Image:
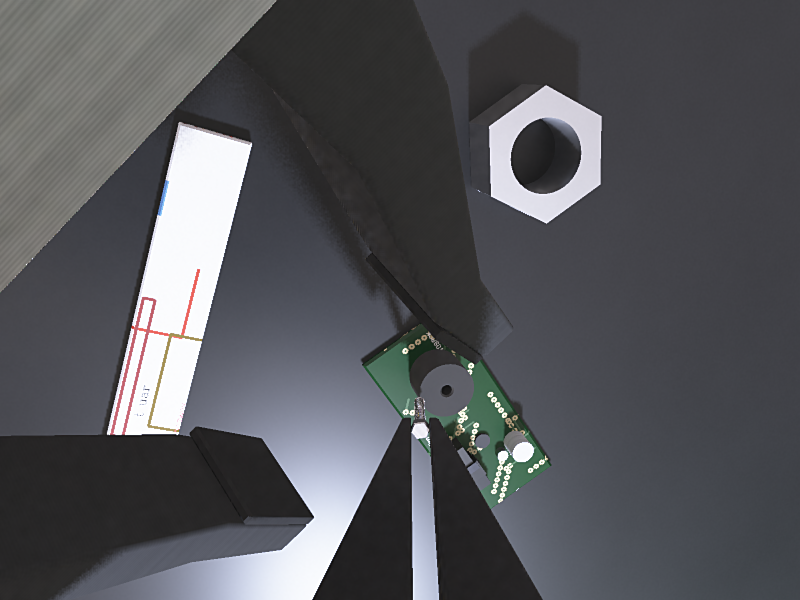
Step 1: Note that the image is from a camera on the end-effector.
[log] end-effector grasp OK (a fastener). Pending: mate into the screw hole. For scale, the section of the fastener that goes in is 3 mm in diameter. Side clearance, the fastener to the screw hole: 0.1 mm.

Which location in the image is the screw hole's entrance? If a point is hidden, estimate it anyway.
(447, 390)

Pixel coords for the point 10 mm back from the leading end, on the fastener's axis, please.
(419, 416)

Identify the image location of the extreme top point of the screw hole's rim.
(447, 385)

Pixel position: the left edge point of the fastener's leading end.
(414, 401)

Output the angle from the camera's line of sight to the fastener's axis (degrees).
25

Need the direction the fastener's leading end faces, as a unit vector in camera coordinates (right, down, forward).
[0.01, -0.29, 0.96]

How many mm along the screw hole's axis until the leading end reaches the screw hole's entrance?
2.0 mm

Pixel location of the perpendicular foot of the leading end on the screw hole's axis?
(449, 393)

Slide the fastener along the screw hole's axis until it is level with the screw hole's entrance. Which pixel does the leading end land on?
(417, 398)

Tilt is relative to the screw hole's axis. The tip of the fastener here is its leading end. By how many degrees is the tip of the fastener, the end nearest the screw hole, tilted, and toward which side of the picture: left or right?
14° to the right

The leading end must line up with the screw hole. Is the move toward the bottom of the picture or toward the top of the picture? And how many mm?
1.6 mm up

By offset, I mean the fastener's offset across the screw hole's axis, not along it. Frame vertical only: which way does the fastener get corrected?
Toward the top
